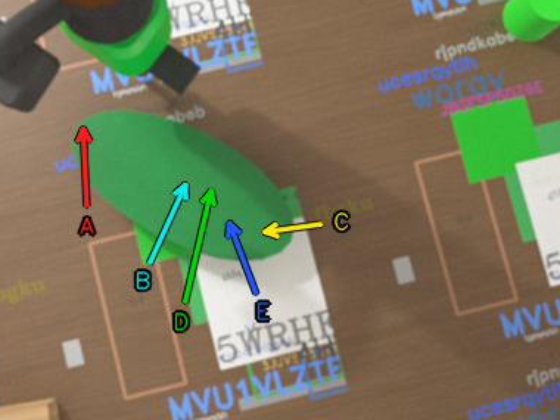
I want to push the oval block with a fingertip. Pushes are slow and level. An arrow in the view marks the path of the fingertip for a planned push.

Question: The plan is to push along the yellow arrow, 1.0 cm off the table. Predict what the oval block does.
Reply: It slides, and turns clockwise by about 10° (seen from above).

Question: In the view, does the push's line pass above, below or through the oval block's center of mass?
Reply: Below it

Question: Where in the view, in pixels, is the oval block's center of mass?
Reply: (183, 187)

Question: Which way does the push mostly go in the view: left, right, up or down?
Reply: left

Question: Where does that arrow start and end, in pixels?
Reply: From (320, 224) to (264, 231)
